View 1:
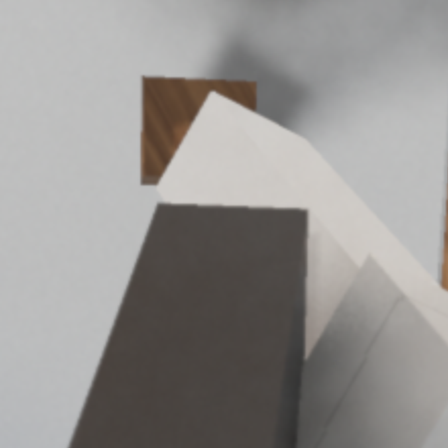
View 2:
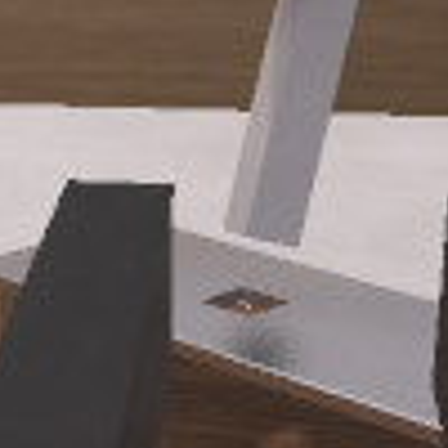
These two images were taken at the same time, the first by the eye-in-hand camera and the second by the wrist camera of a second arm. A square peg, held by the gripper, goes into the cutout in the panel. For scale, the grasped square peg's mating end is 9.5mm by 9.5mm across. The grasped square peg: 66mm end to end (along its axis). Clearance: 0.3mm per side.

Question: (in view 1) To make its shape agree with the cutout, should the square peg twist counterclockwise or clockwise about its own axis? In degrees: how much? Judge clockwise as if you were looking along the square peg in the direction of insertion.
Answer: Counterclockwise, 29 deg

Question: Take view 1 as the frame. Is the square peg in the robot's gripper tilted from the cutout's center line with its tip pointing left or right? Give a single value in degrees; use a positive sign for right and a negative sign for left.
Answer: -17

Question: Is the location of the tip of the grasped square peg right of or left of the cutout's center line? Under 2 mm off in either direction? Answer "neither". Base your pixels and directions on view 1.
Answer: Right

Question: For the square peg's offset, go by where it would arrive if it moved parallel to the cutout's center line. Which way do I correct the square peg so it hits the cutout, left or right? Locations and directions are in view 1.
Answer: left

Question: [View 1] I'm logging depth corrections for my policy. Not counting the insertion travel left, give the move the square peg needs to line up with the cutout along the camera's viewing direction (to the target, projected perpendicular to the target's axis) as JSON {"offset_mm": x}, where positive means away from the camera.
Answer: {"offset_mm": 1}

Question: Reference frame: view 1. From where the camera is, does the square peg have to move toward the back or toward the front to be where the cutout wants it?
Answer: back

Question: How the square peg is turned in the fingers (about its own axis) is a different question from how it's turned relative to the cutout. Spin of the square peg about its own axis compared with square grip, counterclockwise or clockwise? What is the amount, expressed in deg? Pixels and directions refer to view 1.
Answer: Clockwise, 30 deg
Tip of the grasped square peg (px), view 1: [231, 163]
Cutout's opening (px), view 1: [198, 133]
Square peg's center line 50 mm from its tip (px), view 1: [419, 405]
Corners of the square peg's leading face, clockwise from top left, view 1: [211, 90], [305, 139], [250, 233], [156, 188]
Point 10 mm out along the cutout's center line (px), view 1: [187, 167]
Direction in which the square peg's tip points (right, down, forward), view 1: [-0.31, -0.32, 0.90]
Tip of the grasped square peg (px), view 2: [260, 238]
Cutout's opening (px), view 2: [245, 301]
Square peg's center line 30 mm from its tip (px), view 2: [303, 56]
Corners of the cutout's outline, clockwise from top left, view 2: [200, 301], [241, 287], [290, 301], [249, 317]
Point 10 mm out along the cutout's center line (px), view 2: [247, 242]
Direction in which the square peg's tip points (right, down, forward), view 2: [-0.23, 0.97, 0.01]
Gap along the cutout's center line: 10 mm
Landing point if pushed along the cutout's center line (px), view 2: [257, 295]
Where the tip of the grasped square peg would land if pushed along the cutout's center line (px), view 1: [239, 130]

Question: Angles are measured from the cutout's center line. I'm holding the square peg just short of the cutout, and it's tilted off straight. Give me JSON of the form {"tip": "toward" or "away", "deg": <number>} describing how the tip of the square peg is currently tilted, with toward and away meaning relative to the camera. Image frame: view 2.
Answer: {"tip": "toward", "deg": 14}
